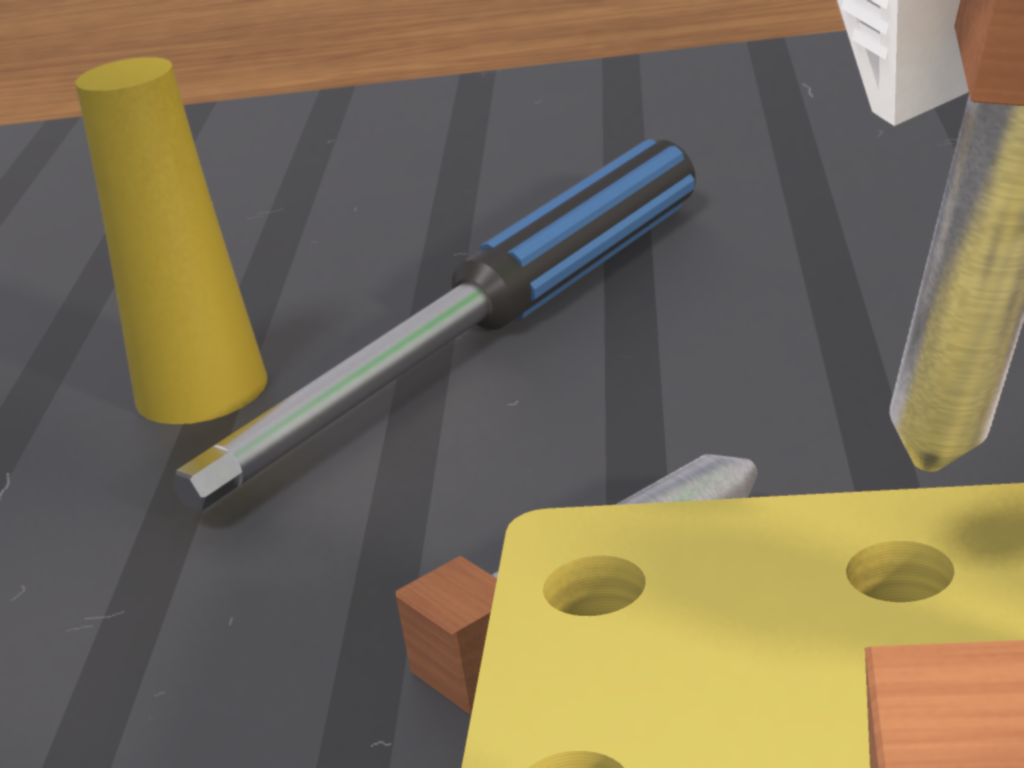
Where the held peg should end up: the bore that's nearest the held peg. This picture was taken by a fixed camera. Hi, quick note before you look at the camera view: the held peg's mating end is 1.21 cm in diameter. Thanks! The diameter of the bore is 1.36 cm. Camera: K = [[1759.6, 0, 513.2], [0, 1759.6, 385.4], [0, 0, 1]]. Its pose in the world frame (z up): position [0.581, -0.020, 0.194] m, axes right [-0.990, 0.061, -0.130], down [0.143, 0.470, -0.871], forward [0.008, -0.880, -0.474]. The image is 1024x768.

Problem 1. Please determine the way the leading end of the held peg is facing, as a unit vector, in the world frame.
[0.16, -0.24, -0.96]
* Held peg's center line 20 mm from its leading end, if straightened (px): (924, 317)
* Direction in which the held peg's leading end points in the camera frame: [-0.04, 0.74, 0.67]
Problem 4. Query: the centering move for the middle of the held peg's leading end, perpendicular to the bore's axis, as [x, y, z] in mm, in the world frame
[4.0, 0.5, 0.0]
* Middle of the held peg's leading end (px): (927, 460)
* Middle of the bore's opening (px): (899, 570)
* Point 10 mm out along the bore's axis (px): (897, 505)
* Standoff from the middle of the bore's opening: 16 mm
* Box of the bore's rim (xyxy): [846, 540, 954, 602]
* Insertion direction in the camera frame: [0.13, 0.87, 0.47]
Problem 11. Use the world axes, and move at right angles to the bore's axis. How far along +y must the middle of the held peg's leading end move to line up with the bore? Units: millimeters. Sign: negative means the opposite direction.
1
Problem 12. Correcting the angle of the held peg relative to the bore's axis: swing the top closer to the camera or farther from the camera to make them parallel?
Farther
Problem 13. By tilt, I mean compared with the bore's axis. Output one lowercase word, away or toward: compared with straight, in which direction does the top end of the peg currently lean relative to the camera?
toward
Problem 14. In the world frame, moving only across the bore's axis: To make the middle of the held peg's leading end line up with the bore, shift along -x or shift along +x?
+x
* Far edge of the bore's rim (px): (899, 540)
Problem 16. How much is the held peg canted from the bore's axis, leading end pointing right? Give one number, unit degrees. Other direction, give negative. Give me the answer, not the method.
-12
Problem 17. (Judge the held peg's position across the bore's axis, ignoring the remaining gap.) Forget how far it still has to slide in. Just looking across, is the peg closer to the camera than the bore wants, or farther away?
farther away
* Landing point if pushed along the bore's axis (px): (929, 563)
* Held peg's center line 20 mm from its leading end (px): (962, 337)
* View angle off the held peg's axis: 48 degrees
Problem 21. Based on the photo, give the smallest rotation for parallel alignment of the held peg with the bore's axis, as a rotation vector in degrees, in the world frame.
[14, 9, 0]
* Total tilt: 17 degrees
